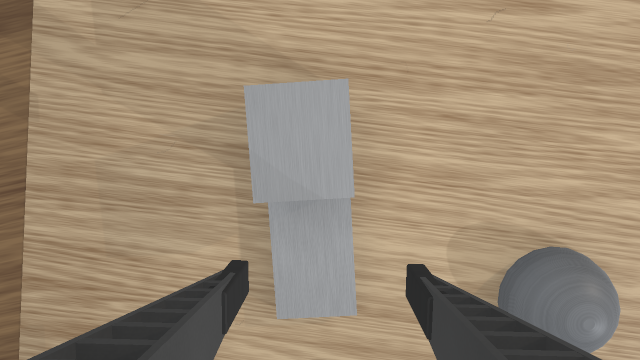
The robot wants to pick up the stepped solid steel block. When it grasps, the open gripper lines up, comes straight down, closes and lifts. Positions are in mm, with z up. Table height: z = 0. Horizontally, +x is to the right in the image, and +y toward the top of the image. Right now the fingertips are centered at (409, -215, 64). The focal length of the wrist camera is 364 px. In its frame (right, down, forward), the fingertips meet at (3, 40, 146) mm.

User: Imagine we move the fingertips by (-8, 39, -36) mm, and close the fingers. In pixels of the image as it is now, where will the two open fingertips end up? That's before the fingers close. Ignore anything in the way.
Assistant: (247, 172) and (375, 174)

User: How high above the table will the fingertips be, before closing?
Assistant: 29 mm

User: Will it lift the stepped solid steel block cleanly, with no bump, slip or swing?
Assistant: Yes.
